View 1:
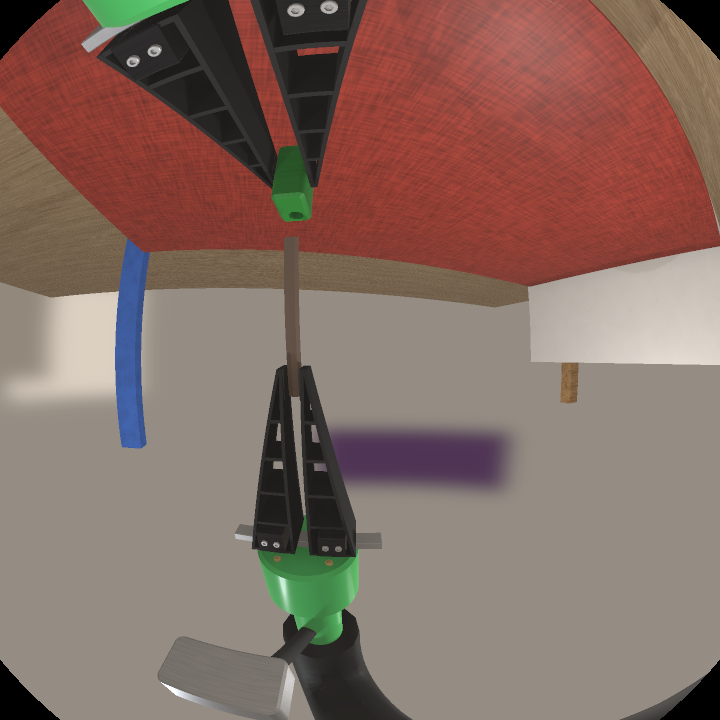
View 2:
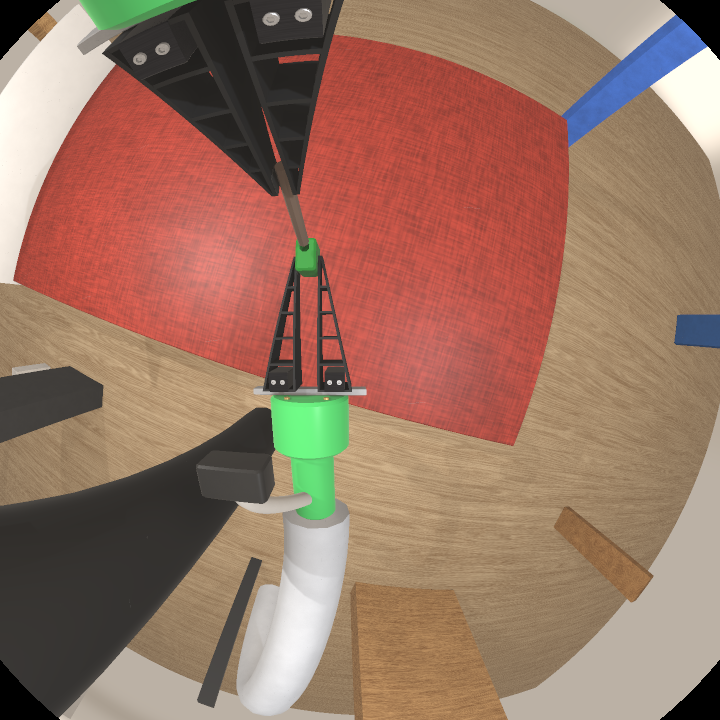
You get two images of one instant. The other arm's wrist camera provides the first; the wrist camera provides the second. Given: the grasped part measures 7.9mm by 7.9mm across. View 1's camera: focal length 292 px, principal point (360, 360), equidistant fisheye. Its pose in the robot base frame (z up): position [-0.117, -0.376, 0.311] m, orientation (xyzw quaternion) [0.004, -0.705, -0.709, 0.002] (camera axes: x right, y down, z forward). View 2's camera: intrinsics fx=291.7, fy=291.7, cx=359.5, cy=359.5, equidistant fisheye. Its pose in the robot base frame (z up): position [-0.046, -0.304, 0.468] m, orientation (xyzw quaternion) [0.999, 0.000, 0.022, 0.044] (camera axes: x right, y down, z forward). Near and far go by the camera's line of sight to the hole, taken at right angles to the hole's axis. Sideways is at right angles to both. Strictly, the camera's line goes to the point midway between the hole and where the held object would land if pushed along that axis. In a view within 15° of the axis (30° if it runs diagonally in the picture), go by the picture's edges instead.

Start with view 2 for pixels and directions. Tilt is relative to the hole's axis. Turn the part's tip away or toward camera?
away
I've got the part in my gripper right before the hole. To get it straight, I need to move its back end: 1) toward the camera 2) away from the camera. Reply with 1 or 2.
1
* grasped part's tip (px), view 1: (291, 238)
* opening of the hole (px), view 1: (296, 215)
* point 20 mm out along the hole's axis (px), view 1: (293, 247)
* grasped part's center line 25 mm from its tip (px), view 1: (291, 283)
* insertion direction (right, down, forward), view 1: [0.00, -1.00, 0.03]
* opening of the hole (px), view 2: (304, 246)
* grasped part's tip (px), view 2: (303, 242)
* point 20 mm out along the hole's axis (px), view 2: (300, 240)
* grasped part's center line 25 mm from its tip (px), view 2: (298, 225)
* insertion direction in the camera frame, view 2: [-0.04, -0.13, 0.99]
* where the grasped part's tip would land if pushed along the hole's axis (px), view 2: (306, 246)
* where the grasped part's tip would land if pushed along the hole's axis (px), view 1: (293, 215)
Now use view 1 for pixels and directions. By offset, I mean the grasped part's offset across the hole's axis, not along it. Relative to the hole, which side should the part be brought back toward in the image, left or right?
Right
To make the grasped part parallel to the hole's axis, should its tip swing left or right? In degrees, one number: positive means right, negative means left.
4
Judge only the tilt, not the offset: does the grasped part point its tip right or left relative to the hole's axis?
left
